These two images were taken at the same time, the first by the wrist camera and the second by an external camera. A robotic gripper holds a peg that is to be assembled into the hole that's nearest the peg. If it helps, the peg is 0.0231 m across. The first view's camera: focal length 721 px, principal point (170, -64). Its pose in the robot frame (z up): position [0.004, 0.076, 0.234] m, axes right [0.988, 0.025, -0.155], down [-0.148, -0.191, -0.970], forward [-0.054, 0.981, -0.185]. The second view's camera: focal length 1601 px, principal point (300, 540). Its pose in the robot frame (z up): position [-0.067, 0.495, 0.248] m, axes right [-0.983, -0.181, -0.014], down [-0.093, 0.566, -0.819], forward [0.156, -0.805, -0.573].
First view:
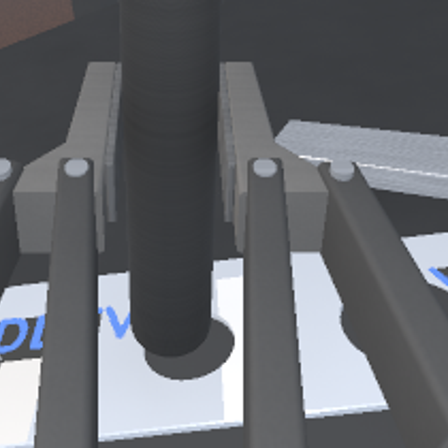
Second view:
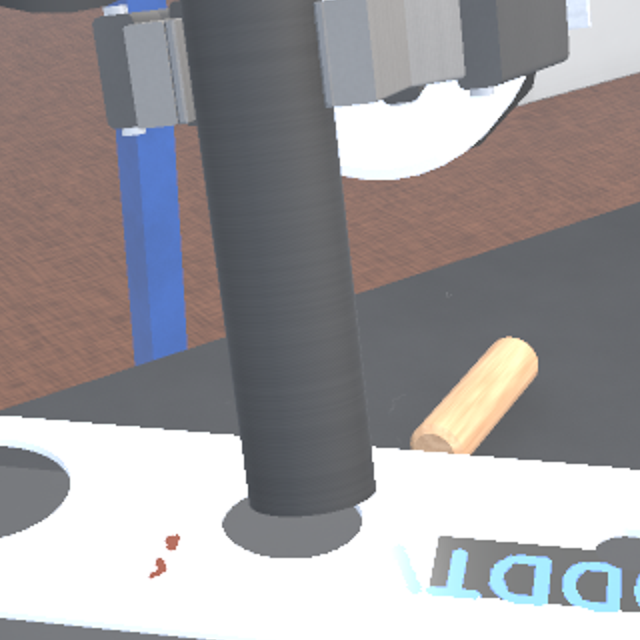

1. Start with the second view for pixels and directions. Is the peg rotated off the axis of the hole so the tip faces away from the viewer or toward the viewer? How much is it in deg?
toward, 16°
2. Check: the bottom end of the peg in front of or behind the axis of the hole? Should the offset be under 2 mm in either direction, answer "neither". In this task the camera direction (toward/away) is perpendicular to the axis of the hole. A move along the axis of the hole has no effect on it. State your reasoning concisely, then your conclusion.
The second view: tip at (312, 495), hole at (292, 517)
The first view: tip at (170, 318), hole at (189, 343)
Let g be the gap along the axis, d the offset away from the second view's camera, and s the offset to the right in the second view
s ≈ 3.8 mm
In the second view it looks 3.9 mm out along the axis: 0.83 g + 0.56 d = 3.9
In the first view it looks 7.0 mm out along the axis: 0.77 g - 0.64 d - 0.04 s = 7.0
Solving: g = 6.8 mm, d = -3.0 mm
Final answer: in front
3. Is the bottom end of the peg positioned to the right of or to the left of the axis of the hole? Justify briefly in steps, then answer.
Tip at (312, 495), hole at (292, 517)
Gap along the axis ≈ 6.8 mm
Pushed straight in, it lands at (313, 526)
Its miss has a component of 20.7 px to the right
Scale that way ≈ 5.44 px/mm
Offset = 20.7 / 5.44 = 3.8 mm
Final answer: right
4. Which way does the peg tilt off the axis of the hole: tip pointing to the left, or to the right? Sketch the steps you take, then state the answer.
Tip at (312, 495)
50 mm back along its center line: (277, 217)
If it were straight, that would be at (309, 238)
The difference has a component of 31.8 px to the left
At about 6.01 px/mm, that's 31.8 / 6.01 = 5.3 mm
Its back end leans asin(5.3 / 50) = 6° that way, so its tip points to the right
Final answer: right
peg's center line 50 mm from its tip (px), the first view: (170, 187)
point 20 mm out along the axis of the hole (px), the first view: (178, 281)
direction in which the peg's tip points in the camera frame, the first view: [0.00, 0.90, 0.43]
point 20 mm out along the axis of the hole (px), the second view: (290, 424)
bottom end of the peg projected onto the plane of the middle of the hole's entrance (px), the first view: (174, 339)
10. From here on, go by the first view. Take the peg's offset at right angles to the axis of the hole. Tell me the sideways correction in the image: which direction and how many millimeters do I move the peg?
Right, 4.0 mm
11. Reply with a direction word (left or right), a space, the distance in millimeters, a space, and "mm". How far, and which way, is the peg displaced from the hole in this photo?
left 4.0 mm
